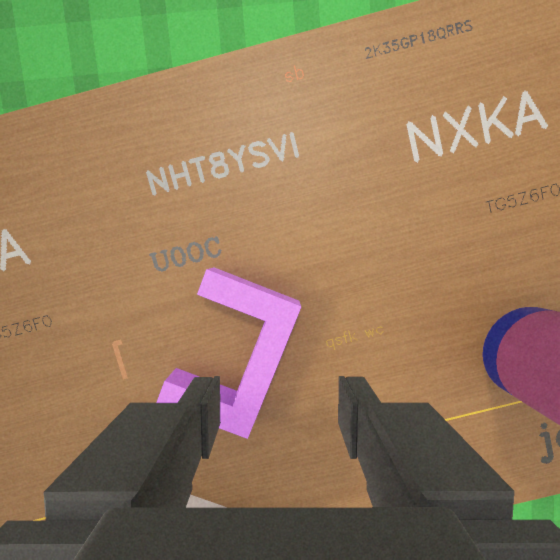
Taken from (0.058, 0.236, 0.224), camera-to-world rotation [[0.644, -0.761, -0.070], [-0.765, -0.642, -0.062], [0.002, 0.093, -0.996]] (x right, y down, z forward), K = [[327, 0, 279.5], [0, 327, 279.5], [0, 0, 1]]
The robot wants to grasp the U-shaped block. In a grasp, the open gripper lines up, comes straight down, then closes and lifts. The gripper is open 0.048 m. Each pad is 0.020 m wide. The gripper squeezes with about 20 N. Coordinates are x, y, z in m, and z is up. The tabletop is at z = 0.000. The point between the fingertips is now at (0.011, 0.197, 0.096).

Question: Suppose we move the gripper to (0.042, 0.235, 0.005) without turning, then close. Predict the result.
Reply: A finger hits the U-shaped block on the way in.

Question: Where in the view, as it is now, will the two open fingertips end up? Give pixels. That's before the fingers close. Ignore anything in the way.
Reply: (228, 268) and (300, 268)

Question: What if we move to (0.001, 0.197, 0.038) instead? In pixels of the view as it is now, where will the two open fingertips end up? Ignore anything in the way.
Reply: (227, 367) and (309, 367)

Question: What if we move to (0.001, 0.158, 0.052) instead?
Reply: (277, 420) and (364, 420)

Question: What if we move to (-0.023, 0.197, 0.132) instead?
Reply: (129, 534) and (286, 534)

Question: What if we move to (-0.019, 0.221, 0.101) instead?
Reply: (123, 423) and (245, 423)
